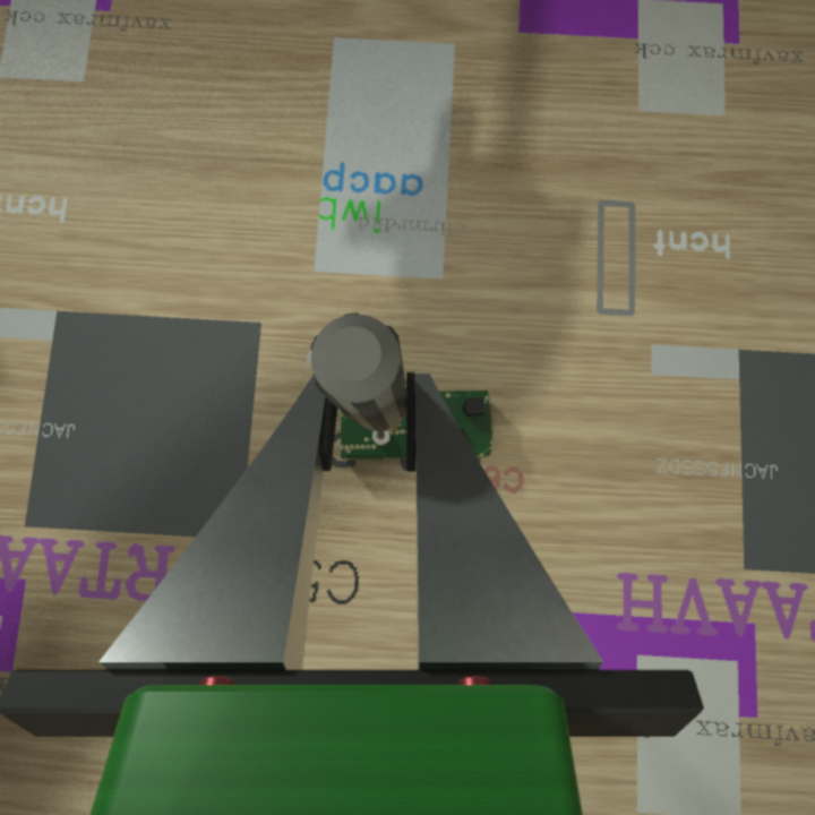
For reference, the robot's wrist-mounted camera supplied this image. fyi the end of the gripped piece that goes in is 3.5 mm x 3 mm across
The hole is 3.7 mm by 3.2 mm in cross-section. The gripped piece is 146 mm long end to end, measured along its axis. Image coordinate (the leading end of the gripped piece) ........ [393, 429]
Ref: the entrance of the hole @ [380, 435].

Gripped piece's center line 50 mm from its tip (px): [386, 416]
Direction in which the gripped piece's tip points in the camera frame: [0.02, 0.12, 0.99]
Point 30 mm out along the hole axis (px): [377, 427]
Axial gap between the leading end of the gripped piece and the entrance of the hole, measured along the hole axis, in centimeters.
Unclear from nearly end-on: about 0.2 to 2.8 cm. A look from the side would help.
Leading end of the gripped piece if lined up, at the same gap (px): [380, 433]
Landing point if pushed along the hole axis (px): [393, 431]
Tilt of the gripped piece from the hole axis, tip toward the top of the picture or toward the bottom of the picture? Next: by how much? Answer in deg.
Up, 1.4°
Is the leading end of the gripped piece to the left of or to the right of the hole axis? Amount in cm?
Right, 0.5 cm
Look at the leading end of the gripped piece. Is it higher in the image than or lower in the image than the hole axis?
Higher
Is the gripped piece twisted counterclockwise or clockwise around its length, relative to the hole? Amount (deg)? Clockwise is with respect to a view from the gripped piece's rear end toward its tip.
Can't tell exactly from this view: somewhere between 17.0° clockwise and 16.0° counterclockwise. A closer look or another angle would help.
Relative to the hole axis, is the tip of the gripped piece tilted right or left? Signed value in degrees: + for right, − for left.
1.3
